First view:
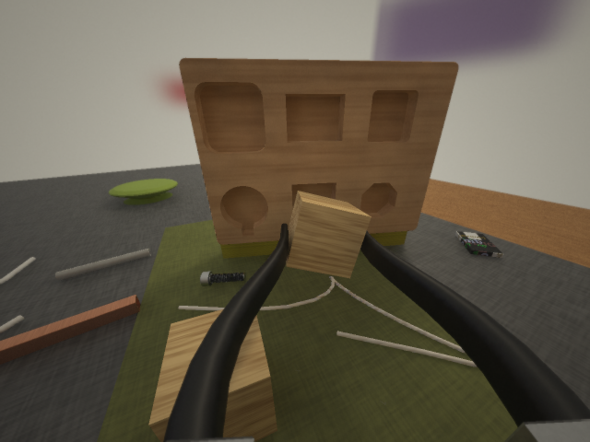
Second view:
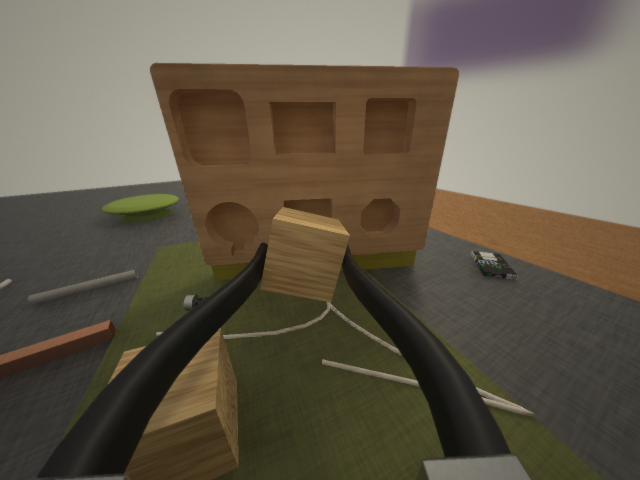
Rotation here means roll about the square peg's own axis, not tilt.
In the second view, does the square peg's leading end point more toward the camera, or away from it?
away

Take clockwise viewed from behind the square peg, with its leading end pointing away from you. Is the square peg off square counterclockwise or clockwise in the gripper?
clockwise
